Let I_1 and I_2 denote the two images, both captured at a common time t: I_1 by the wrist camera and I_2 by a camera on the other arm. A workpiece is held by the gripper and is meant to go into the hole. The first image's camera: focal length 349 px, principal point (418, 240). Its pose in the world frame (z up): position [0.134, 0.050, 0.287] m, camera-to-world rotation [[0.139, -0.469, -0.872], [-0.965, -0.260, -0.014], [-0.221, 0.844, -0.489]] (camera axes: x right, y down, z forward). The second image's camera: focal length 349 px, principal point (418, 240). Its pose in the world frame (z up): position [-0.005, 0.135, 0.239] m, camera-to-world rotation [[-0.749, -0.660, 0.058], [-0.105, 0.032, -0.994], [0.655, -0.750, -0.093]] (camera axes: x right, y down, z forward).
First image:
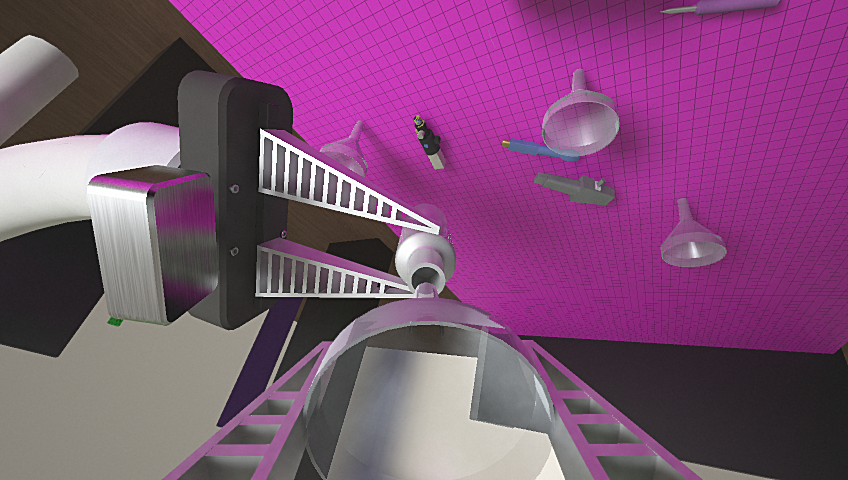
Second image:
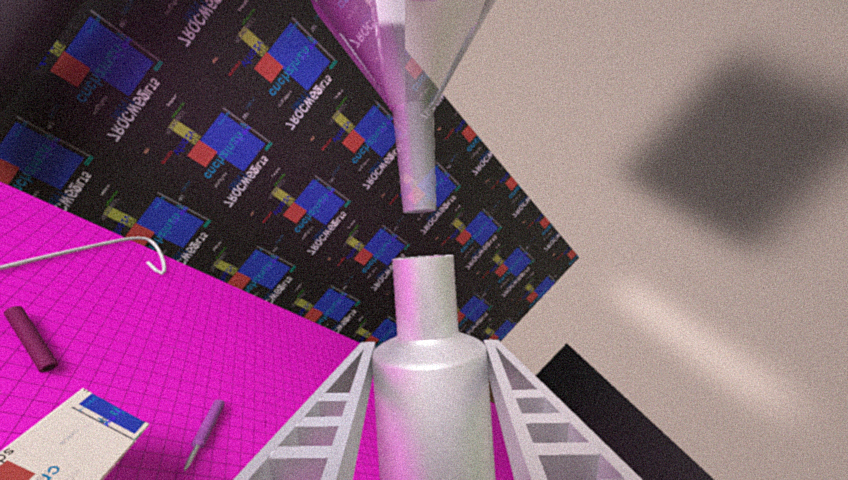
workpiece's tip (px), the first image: (426, 293)
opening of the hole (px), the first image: (426, 280)
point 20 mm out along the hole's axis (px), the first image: (426, 301)
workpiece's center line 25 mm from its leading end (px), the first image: (426, 325)
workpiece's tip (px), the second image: (419, 211)
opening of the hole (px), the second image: (422, 257)
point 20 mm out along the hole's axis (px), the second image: (418, 184)
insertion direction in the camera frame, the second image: [0.07, 1.00, -0.02]
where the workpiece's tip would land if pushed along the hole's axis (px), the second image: (422, 257)
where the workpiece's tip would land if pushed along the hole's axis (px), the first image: (426, 280)
